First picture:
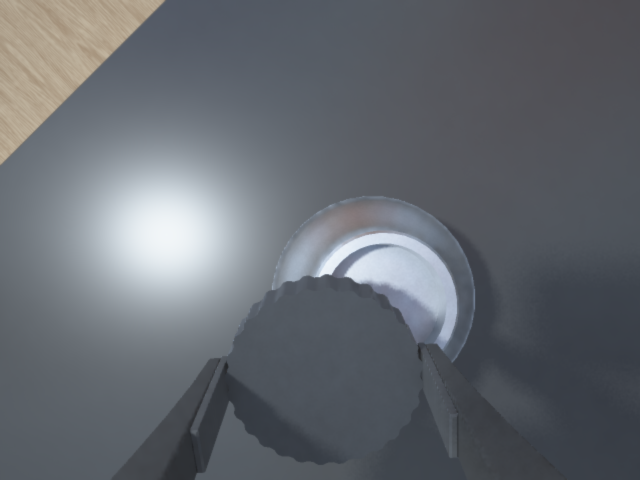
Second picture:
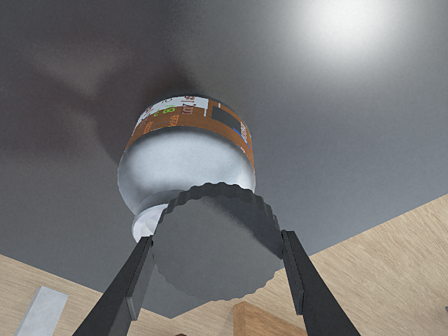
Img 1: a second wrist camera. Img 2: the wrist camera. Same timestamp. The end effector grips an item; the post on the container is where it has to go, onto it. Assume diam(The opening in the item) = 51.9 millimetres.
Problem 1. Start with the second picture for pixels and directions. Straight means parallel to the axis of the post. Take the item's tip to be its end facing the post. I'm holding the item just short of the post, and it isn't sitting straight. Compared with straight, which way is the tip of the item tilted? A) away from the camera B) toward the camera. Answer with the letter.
A
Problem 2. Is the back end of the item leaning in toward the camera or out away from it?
toward
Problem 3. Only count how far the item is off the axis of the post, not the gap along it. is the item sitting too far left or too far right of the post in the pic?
too far right
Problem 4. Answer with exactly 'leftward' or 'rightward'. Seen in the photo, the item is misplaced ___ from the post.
rightward
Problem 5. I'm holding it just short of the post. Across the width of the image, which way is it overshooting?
To the right.
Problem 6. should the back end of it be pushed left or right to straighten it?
right
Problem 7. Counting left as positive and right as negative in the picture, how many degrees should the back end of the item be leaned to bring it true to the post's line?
-2°
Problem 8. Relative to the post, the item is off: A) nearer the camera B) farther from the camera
A
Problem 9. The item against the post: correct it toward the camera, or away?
away
